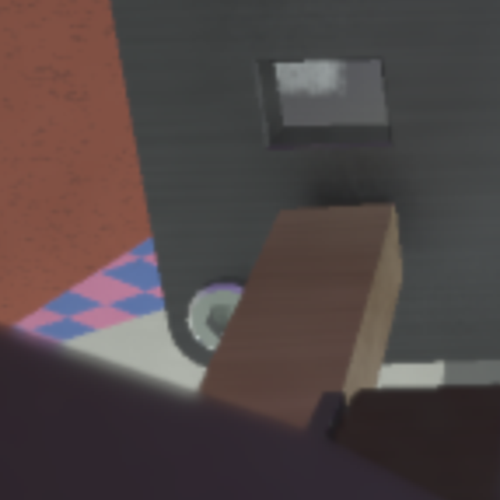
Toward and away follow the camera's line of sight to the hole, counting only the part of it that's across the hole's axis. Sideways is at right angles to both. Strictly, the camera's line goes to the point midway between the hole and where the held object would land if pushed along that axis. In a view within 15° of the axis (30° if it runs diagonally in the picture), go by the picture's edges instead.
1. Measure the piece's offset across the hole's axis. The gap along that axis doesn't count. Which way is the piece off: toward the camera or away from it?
Away from the camera, 8.6 mm.
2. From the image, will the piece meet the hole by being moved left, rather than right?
Yes
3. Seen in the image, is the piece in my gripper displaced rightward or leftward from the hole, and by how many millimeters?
Rightward, 6.7 mm
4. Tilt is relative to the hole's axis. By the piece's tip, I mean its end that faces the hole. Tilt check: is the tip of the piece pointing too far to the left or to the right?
left
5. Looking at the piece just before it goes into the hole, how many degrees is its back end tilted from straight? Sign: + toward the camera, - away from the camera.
+2°
